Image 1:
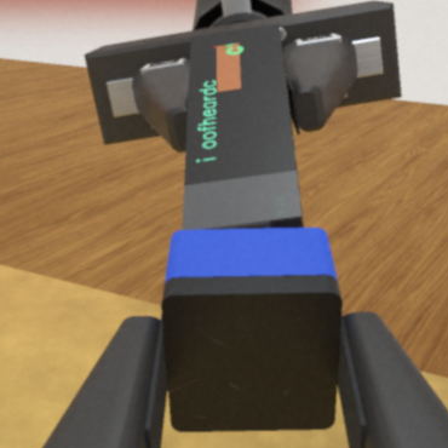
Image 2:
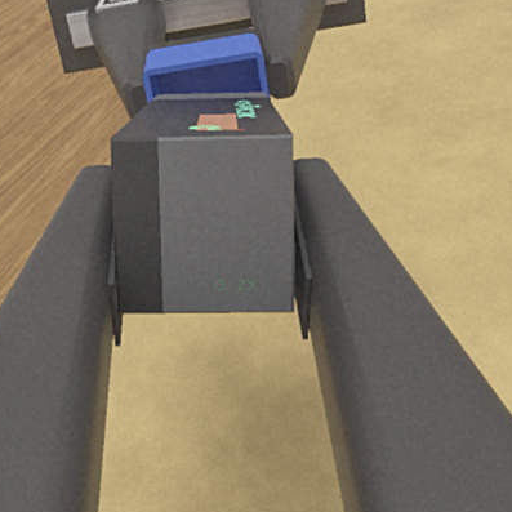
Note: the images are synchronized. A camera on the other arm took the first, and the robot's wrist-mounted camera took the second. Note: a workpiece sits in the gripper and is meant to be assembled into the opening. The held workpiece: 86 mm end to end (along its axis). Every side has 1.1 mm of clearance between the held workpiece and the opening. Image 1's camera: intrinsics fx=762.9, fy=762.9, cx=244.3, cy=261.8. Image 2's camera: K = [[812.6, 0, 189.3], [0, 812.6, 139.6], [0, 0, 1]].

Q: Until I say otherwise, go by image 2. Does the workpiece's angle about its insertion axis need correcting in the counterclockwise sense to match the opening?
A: Yes.
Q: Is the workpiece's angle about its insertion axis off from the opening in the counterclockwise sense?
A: No.
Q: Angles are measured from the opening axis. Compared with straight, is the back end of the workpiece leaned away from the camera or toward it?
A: Toward the camera
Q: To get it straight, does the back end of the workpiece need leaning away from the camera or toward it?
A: Away from the camera
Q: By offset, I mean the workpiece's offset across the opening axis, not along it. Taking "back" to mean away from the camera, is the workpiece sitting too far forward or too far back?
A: too far back
